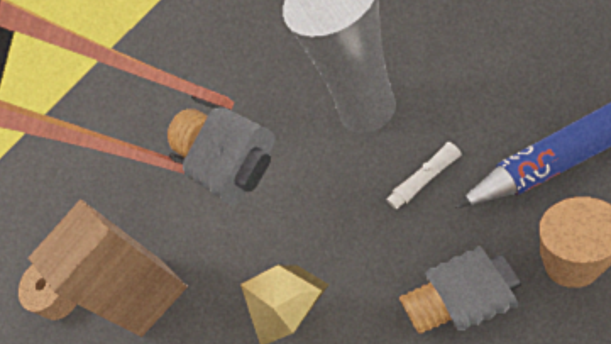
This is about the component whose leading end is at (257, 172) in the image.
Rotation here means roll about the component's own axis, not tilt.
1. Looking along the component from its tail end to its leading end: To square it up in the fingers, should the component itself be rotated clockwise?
yes

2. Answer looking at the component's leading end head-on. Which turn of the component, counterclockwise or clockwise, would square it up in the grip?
counterclockwise
